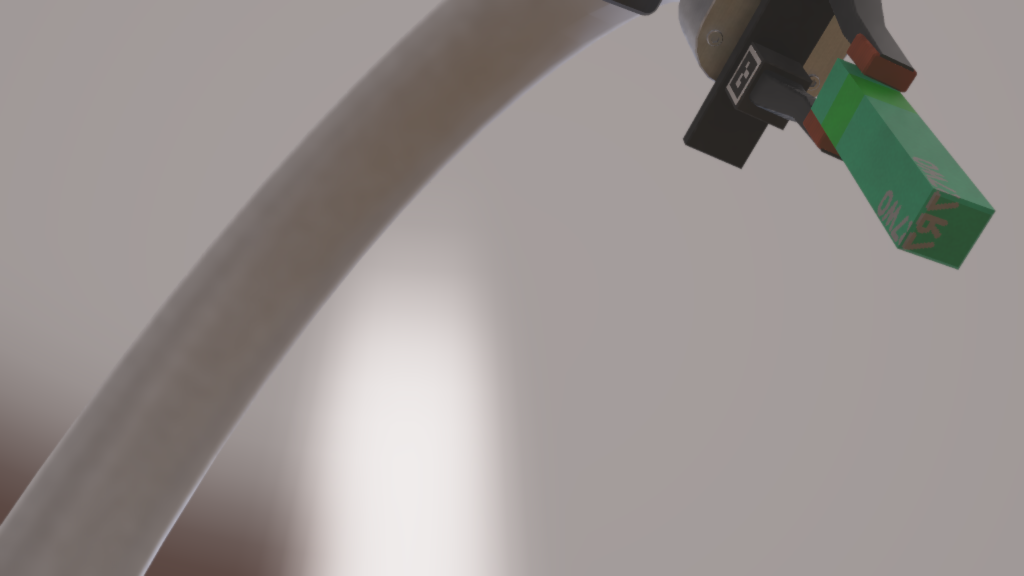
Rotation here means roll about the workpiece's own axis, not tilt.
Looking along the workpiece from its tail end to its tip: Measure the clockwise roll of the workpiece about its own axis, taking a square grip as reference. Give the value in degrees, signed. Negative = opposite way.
+4

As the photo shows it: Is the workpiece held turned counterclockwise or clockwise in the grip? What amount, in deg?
4° counterclockwise

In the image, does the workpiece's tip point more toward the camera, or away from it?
toward

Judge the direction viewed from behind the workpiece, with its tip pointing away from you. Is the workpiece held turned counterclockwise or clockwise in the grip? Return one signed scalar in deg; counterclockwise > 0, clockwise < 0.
-4

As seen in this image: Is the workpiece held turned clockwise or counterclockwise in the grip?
counterclockwise
